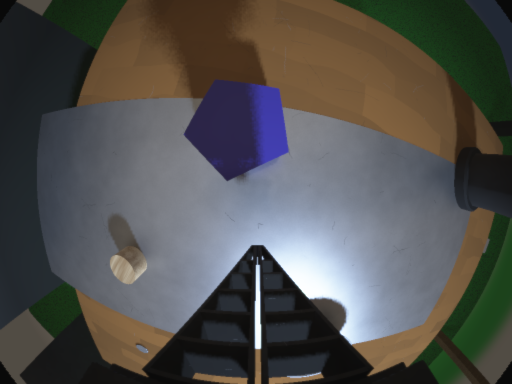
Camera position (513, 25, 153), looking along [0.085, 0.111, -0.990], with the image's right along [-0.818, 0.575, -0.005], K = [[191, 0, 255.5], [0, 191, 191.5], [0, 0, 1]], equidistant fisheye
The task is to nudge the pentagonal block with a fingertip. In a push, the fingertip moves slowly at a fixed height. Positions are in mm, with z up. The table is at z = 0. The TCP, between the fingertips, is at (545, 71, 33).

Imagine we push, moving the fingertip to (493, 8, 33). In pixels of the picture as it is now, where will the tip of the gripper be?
(266, 125)

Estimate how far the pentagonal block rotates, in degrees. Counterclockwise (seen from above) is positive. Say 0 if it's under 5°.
29

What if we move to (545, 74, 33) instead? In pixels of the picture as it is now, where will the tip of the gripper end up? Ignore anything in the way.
(259, 251)

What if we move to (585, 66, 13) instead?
(214, 258)

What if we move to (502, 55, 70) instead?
(314, 205)

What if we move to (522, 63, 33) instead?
(279, 220)

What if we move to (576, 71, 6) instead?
(228, 253)
